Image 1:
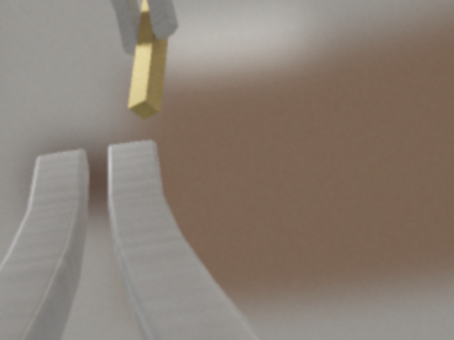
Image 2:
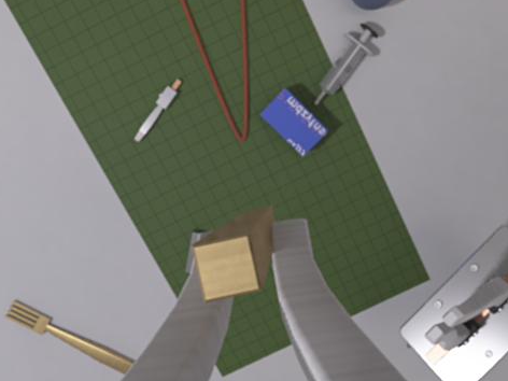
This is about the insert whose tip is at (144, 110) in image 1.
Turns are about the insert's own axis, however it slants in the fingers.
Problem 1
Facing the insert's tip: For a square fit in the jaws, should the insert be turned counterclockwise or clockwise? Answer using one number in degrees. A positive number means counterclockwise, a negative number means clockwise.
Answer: 4
